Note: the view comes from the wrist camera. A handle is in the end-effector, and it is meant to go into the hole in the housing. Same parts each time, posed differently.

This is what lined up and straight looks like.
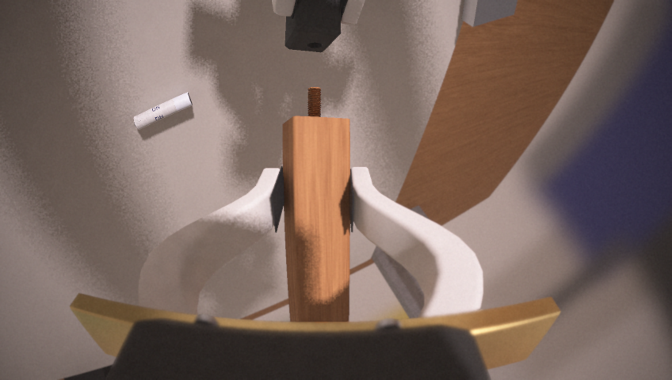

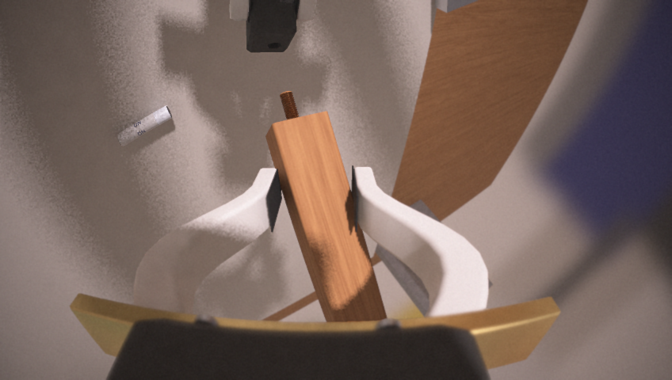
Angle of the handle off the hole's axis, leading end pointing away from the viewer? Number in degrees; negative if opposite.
+3
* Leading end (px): (285, 93)
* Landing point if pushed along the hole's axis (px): (282, 44)
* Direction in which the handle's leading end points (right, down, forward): [-0.29, -0.96, -0.05]

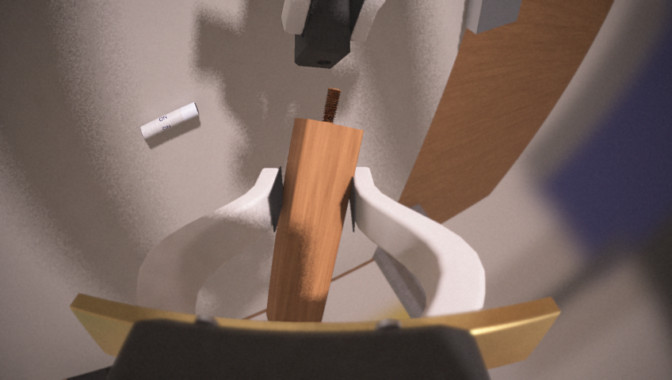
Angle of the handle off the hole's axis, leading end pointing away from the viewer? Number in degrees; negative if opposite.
-6
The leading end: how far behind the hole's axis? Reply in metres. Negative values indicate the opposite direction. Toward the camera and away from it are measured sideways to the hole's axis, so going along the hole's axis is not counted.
-0.0089
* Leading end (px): (334, 89)
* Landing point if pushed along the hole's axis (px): (334, 56)
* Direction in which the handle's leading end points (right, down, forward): [0.19, -0.96, -0.19]
